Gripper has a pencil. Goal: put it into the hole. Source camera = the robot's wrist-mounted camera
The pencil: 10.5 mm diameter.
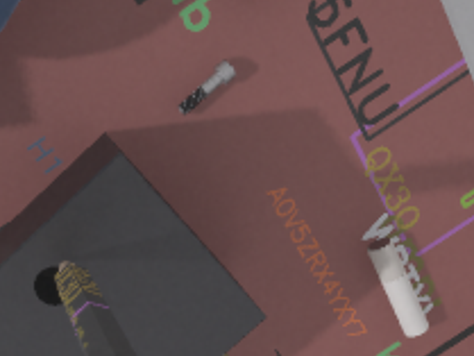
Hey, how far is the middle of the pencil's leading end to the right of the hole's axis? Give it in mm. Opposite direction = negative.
3
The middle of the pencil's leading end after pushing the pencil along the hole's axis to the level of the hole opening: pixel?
[63, 260]
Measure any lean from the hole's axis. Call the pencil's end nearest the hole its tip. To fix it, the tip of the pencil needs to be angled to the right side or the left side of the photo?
It needs to be angled to the right side.
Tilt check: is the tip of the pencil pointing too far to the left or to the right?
left
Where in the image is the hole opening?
[54, 286]
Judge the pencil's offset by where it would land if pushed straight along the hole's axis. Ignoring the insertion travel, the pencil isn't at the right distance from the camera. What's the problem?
It's too close to the camera.
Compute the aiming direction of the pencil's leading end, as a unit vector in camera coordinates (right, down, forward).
[-0.28, -0.38, 0.88]
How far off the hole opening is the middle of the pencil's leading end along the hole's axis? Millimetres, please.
2 mm
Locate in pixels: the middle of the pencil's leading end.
[63, 261]
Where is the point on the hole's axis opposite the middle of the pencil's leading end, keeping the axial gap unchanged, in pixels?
[54, 288]
